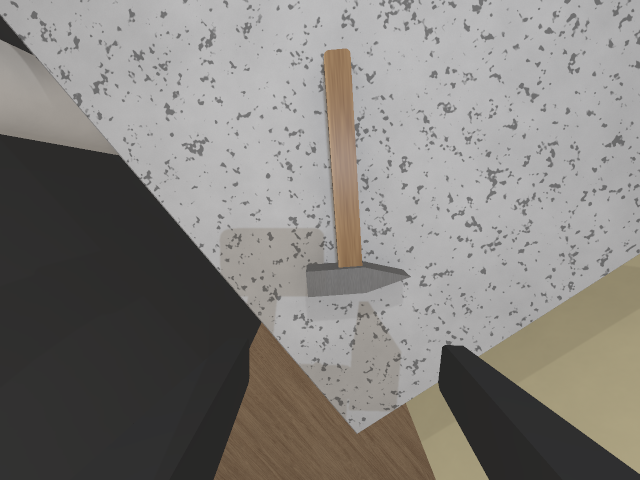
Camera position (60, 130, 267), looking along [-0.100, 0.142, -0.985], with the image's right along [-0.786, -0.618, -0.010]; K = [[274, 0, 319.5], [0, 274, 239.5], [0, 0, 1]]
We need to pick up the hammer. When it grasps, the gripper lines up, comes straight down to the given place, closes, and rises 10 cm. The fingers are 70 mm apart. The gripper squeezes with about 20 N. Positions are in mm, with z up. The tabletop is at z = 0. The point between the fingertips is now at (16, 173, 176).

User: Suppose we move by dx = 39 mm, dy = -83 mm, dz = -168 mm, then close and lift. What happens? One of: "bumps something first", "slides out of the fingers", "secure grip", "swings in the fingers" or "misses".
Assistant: swings in the fingers
